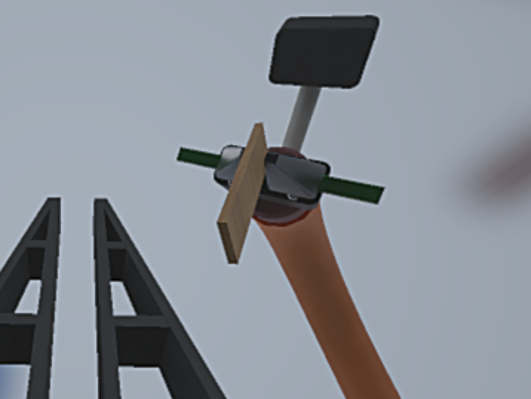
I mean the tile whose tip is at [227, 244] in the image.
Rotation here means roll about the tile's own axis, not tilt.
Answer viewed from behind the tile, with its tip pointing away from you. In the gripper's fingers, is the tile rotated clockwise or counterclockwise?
clockwise

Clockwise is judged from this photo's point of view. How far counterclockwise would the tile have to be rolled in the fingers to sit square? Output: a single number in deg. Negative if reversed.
-19

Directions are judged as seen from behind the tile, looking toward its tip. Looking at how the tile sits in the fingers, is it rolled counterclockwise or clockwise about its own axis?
clockwise

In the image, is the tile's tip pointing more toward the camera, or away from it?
toward

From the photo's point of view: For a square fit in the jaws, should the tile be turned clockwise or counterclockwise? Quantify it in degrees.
clockwise, 19°
